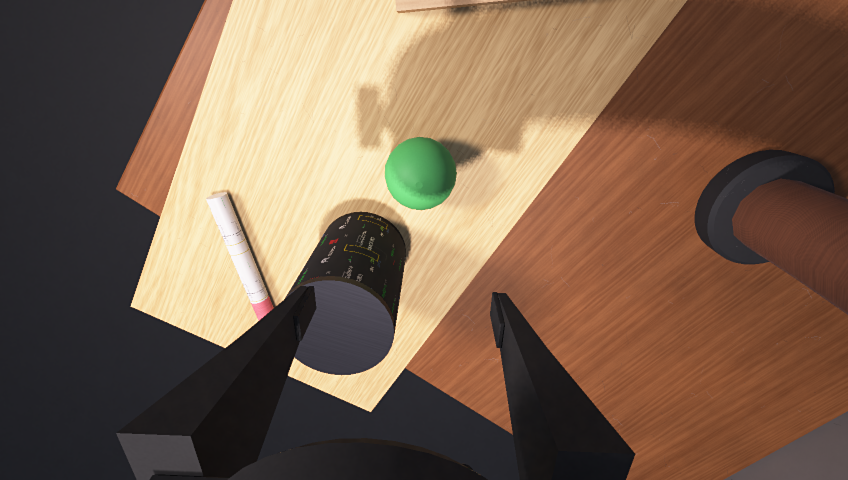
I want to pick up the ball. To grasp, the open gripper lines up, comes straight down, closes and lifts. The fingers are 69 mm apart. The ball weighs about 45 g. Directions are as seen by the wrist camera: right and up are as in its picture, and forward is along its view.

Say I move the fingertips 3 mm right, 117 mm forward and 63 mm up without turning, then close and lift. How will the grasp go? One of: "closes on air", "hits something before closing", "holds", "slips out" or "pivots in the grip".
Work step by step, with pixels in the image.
Open fingertips: (365, 181) and (466, 184)
Their height above the table: 48 mm
Way in: clear.
The fingers overlap it by 4 mm from their tips.
They meet a corner or a slope.
That's too steep for friction to hold.
Answer: slips out

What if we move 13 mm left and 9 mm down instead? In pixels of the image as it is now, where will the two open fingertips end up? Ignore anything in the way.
(281, 320) and (457, 326)

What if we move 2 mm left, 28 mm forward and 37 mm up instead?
(328, 209) and (477, 213)

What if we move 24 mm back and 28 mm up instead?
(296, 223) and (502, 230)

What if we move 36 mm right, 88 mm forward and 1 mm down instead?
(413, 278) and (526, 281)

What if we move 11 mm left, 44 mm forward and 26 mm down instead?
(316, 337) and (453, 341)

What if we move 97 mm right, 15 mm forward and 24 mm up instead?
(548, 235) and (710, 240)

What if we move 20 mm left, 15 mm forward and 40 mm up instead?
(278, 198) and (438, 203)

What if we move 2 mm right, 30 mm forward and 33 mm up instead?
(336, 217) and (483, 221)
